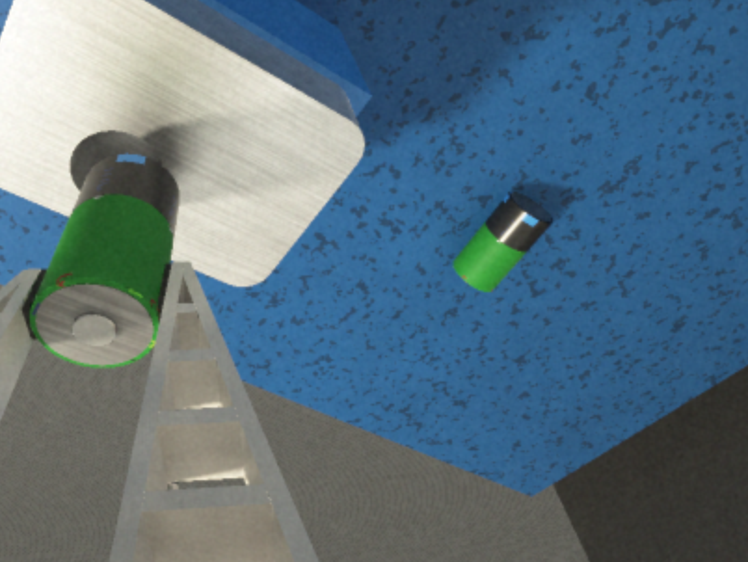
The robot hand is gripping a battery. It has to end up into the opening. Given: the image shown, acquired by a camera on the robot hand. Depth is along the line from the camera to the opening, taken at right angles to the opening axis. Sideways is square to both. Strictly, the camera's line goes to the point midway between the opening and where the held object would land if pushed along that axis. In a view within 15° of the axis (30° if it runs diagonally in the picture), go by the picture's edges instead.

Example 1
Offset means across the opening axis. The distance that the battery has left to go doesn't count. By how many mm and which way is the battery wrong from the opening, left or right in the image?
5.7 mm right
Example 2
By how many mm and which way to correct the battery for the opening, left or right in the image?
5.7 mm left
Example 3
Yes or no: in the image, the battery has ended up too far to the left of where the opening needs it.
No
